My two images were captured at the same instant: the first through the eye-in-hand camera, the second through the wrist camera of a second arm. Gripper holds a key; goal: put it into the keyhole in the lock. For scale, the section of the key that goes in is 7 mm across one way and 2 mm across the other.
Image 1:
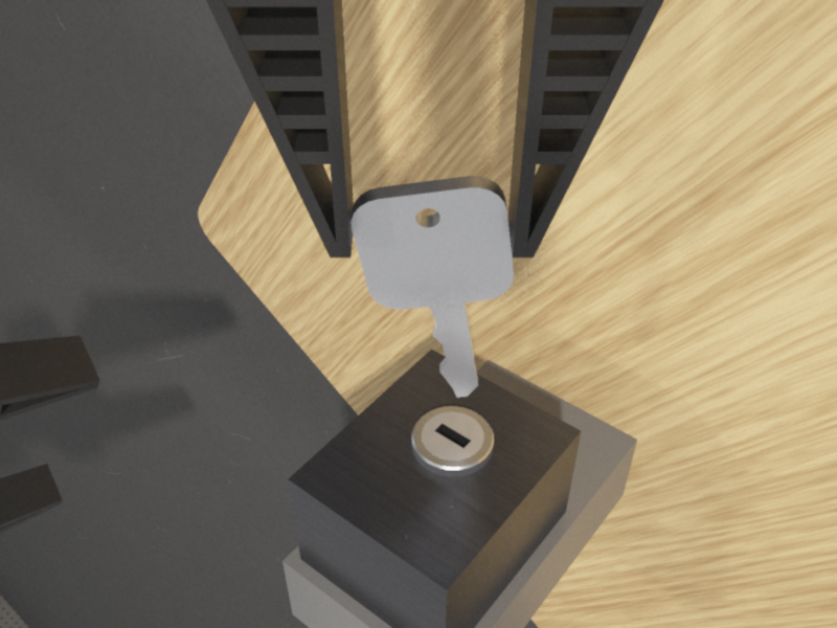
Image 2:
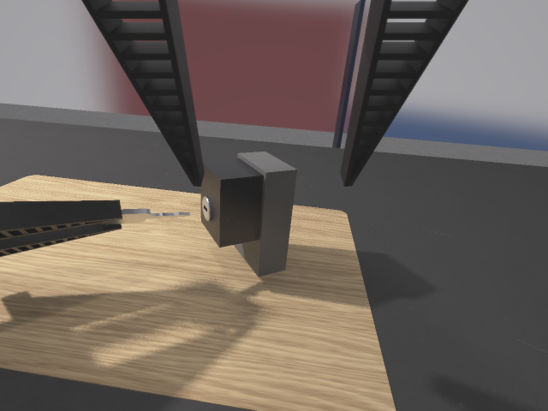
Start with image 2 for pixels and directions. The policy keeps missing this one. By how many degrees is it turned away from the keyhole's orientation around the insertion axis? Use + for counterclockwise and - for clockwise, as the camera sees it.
38°
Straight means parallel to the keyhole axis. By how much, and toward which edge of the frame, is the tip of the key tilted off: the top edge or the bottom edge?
6° toward the bottom edge
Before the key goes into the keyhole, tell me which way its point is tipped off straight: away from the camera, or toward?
Away
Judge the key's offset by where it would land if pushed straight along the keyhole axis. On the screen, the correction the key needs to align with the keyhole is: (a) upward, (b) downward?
(a) upward
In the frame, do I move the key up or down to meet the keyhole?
up
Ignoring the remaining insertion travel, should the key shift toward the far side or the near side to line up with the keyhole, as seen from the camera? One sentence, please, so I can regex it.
It should shift toward the near side.
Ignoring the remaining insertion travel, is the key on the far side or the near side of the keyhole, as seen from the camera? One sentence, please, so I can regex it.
It is on the far side.
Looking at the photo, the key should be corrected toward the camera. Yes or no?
Yes
